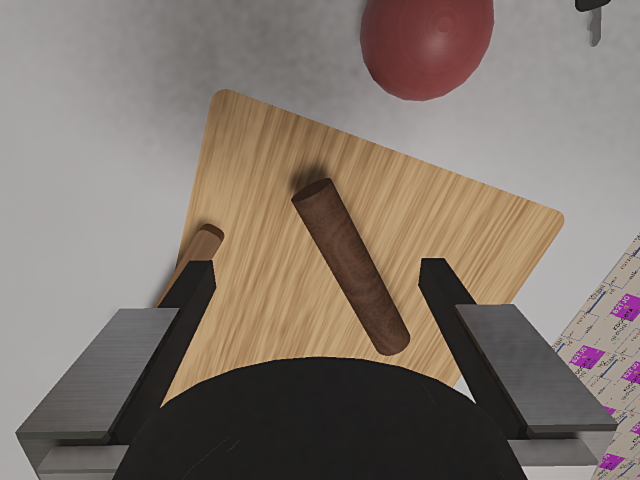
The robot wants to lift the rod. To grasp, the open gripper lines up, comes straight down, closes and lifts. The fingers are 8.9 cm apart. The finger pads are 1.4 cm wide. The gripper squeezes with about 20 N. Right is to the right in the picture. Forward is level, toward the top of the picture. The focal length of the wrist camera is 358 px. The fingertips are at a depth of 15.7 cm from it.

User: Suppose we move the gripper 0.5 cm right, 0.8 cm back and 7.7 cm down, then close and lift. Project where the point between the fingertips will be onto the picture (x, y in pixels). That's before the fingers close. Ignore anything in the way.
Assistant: (324, 223)

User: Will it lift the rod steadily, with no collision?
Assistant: No.

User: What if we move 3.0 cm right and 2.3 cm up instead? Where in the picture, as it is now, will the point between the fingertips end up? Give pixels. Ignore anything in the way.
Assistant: (397, 300)

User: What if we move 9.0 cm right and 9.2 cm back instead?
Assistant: (482, 416)

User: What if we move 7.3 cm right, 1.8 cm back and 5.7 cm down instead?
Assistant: (437, 250)

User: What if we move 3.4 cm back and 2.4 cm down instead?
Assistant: (317, 304)

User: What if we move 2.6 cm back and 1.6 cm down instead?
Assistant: (317, 300)

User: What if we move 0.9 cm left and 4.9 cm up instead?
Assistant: (290, 347)

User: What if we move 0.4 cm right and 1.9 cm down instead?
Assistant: (326, 251)

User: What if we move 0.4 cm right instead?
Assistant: (325, 270)
